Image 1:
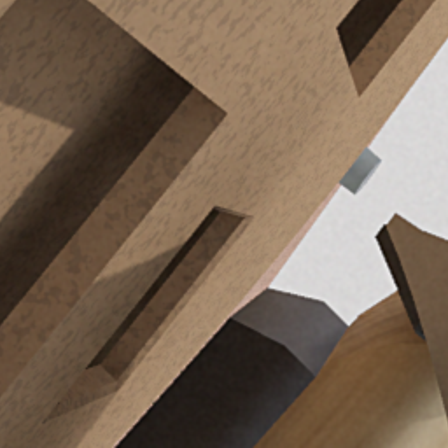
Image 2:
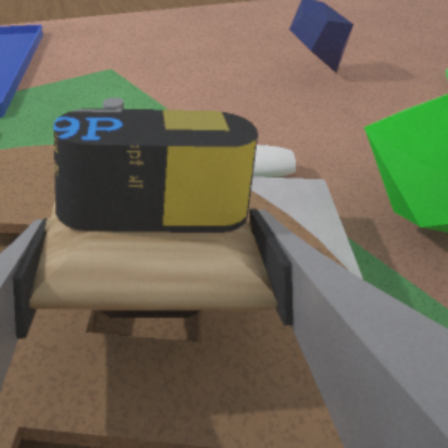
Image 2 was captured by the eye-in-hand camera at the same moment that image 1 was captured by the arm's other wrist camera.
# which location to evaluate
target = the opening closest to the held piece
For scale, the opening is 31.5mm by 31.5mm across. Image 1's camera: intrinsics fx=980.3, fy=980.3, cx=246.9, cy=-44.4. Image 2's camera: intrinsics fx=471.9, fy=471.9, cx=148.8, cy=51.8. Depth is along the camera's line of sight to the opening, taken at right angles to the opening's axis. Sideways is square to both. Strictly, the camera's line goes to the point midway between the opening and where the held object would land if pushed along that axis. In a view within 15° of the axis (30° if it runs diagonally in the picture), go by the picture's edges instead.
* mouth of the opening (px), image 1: (162, 306)
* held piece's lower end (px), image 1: (195, 361)
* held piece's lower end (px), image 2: (147, 287)
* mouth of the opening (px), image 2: (149, 289)
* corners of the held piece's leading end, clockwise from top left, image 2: (112, 260), (180, 261), (187, 318), (109, 318)
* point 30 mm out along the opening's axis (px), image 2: (145, 212)
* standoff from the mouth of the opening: 9.2 mm
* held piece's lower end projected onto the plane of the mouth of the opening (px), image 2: (148, 310)
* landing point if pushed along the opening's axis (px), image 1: (144, 313)
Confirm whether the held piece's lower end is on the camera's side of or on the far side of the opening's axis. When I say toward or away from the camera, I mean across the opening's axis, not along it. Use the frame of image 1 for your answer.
camera's side
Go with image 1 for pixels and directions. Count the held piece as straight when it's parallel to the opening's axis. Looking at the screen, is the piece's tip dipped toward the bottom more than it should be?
No
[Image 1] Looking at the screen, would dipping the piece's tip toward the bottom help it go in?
Yes
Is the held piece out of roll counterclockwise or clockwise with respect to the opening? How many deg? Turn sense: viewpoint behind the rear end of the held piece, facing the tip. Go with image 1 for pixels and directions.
counterclockwise, 8.7°
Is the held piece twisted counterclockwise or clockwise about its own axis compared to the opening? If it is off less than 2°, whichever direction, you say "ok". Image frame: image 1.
counterclockwise
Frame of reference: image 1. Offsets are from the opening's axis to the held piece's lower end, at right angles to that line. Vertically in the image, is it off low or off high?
Low
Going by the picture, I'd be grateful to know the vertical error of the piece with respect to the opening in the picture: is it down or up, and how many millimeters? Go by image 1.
Down, 2.2 mm
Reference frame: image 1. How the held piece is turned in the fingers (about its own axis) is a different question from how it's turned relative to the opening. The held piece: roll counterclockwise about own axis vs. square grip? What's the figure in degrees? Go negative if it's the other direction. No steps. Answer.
0.6
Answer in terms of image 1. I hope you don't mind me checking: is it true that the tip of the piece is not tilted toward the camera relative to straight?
No
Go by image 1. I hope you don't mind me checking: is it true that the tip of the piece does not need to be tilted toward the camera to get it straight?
Yes
